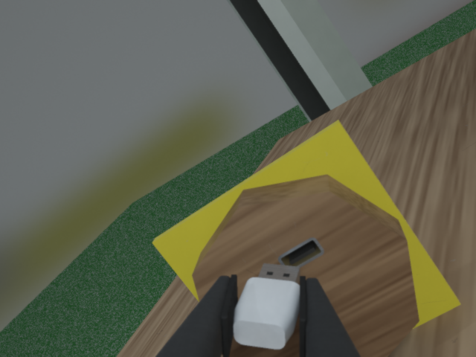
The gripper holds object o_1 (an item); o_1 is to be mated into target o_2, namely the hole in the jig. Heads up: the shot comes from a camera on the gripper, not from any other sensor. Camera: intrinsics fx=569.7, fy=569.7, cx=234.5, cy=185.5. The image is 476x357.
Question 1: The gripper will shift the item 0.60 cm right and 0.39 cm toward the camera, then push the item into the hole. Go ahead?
No. Tilt the item's back end 9° right and 6° toward the camera, pivoting on its tip. Twist it 34° counterclockwise, as seen from its back end. Then make that move, and guide it straight in.

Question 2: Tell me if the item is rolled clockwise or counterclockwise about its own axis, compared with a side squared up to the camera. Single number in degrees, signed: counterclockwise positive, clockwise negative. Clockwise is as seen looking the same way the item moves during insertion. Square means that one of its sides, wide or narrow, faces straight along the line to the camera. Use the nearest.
17
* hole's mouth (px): (300, 255)
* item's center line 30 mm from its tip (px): (261, 329)
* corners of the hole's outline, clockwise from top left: (280, 258), (312, 239), (321, 251), (289, 270)
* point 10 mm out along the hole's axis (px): (300, 269)
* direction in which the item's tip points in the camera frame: [0.26, -0.42, 0.87]
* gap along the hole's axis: 0.40 cm
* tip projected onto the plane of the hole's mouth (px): (282, 264)
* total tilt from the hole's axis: 11°
